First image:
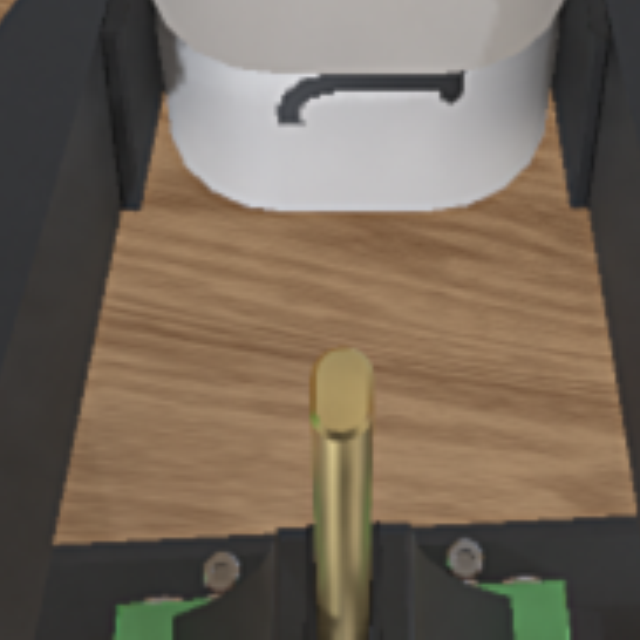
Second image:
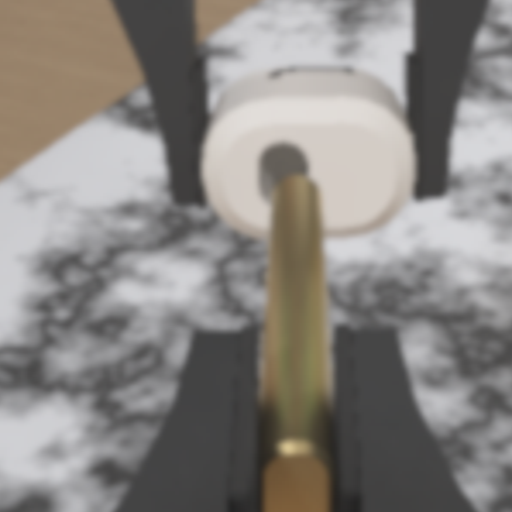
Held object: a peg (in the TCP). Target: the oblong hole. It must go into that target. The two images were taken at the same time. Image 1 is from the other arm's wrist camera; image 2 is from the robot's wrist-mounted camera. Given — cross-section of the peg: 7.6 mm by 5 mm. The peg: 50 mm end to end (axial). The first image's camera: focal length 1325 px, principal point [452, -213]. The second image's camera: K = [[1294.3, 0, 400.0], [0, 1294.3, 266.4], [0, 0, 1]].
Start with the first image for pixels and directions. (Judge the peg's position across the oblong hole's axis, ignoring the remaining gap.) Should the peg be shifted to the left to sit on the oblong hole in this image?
Yes
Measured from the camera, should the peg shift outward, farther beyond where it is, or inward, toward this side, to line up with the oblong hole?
Outward
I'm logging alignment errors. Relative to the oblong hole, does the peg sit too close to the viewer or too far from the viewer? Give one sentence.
It sits too close to the viewer.
